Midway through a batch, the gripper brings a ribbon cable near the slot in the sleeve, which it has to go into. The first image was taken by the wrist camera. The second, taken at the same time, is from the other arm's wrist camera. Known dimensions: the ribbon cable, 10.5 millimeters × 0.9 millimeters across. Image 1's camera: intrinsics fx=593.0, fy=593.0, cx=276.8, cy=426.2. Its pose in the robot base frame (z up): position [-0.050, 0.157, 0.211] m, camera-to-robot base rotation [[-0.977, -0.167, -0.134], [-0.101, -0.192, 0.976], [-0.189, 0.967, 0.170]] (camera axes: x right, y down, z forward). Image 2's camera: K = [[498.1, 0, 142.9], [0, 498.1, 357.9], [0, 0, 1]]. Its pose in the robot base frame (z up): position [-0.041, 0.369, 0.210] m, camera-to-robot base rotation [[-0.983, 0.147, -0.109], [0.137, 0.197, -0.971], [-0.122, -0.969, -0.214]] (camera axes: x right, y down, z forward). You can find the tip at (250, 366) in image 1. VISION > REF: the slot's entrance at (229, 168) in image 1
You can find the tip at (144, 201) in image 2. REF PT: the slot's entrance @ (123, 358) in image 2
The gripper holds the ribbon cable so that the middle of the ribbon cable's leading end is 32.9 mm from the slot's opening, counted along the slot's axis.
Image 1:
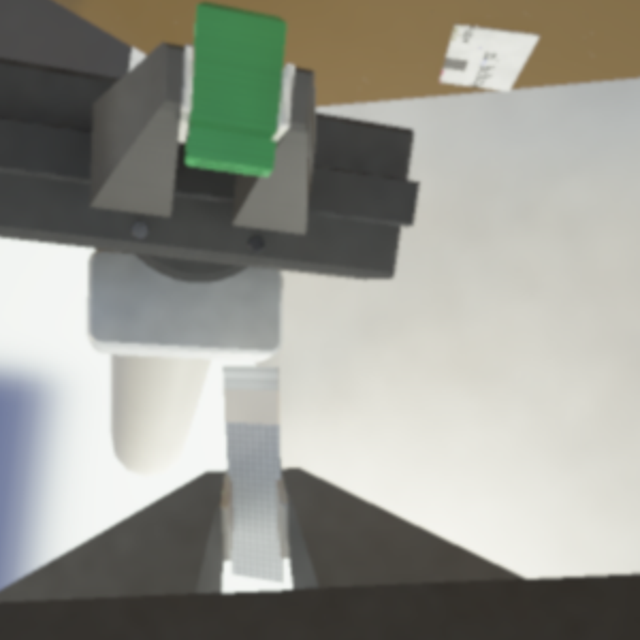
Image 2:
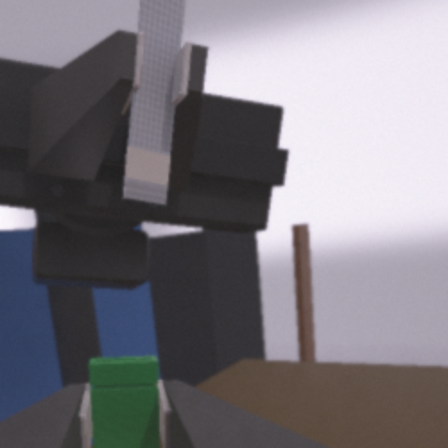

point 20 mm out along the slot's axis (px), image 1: (219, 288)
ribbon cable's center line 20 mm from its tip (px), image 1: (254, 476)
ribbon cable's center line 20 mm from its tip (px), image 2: (154, 99)
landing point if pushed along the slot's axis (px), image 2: (148, 352)
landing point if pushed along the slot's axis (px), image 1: (268, 166)
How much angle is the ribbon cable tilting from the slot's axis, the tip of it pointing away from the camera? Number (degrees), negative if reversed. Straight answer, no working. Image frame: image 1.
-0.5
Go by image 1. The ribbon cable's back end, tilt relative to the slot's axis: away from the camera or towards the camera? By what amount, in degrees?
0.5 degrees away
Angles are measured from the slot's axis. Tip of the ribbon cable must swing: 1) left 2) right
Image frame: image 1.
2
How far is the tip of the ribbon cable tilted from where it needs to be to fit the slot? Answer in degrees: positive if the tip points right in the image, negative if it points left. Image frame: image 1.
-7.1°
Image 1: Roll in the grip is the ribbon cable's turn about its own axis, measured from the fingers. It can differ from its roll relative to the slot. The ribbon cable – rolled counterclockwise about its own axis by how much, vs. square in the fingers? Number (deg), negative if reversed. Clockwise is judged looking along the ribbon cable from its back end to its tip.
24.5
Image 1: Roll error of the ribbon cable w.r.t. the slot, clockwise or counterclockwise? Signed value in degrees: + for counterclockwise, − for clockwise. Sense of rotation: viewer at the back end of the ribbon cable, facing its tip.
32.6
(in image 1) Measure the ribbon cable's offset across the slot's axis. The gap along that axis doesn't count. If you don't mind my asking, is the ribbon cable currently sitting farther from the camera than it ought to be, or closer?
closer
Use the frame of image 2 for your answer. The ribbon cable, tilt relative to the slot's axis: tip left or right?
left
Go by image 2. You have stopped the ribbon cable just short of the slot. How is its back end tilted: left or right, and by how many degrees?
Right, 7.1°
